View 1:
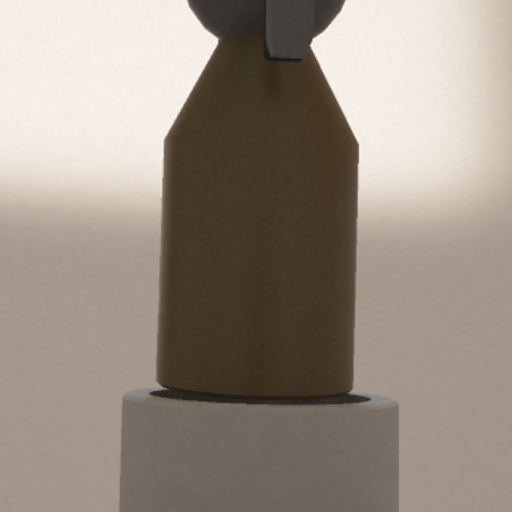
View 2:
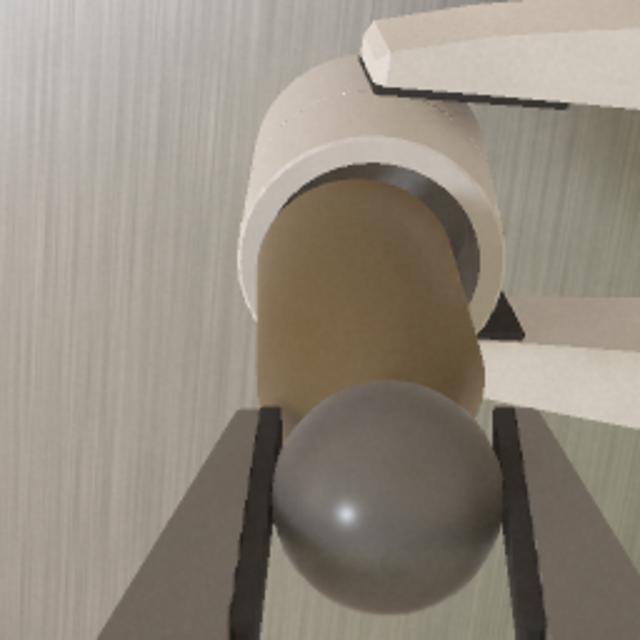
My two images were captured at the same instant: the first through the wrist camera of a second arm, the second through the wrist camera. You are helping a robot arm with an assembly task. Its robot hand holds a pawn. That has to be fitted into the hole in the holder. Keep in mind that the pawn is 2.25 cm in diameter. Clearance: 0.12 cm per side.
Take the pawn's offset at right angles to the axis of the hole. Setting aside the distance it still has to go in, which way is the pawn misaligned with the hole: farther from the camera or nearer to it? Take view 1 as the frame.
Farther
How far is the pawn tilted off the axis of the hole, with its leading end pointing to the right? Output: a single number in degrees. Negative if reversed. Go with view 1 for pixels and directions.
-1
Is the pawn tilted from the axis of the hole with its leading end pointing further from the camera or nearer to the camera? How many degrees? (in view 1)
further, 3°
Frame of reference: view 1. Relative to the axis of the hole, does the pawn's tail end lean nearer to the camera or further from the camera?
nearer
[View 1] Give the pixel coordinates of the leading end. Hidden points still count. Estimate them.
x=253, y=387
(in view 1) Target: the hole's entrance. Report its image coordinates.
x=259, y=395
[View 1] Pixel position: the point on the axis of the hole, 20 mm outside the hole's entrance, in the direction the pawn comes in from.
x=262, y=217
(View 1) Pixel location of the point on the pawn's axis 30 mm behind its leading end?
x=261, y=125
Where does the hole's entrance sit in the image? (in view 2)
x=372, y=264
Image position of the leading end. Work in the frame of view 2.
x=355, y=269
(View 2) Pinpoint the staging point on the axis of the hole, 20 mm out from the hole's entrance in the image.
x=373, y=343
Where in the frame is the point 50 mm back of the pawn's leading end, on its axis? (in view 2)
x=389, y=506
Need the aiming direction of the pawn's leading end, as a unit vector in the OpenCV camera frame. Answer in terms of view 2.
[-0.09, -0.40, 0.91]
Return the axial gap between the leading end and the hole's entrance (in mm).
0.8 mm
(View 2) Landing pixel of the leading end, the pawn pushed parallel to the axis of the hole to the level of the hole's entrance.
x=355, y=266
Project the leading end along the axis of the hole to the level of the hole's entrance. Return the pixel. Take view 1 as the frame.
x=253, y=394
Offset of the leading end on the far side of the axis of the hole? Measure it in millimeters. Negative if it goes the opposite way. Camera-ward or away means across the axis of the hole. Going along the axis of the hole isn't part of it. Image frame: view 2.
0.2
